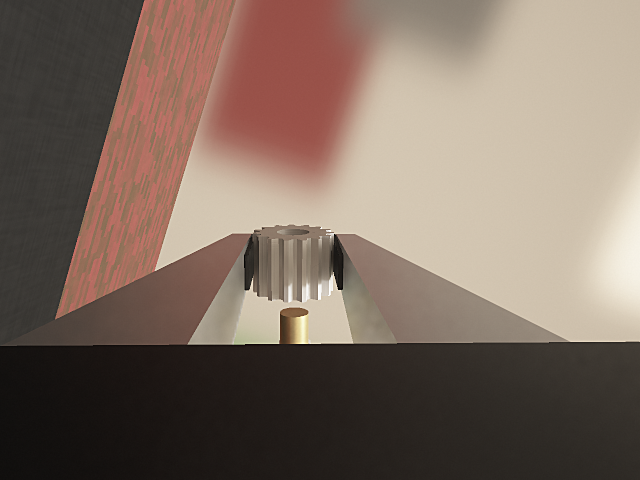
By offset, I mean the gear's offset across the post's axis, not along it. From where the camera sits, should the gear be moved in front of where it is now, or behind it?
in front
